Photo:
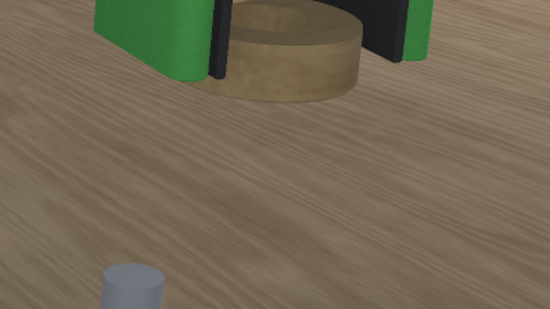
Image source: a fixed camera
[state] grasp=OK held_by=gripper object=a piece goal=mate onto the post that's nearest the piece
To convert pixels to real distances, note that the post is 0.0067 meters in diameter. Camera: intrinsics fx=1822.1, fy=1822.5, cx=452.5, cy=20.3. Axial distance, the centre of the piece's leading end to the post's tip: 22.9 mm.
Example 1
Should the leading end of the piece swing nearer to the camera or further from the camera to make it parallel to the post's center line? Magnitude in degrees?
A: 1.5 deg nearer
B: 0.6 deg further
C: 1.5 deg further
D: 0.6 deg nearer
C
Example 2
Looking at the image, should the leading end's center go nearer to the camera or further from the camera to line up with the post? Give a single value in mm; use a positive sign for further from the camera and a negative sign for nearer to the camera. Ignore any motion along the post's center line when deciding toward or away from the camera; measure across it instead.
-7.3
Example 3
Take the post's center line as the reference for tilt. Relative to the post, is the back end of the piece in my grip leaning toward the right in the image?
No
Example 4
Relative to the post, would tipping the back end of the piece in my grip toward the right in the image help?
Yes
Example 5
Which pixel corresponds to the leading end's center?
(261, 73)
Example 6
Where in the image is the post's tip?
(134, 276)
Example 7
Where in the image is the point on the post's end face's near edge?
(131, 288)
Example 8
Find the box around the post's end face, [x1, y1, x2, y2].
[104, 263, 164, 289]
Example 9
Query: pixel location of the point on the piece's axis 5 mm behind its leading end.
(265, 31)
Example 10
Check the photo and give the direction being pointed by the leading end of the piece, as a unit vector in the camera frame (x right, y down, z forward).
[-0.12, 0.96, 0.25]
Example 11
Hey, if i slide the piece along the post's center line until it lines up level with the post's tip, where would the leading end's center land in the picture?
(238, 259)
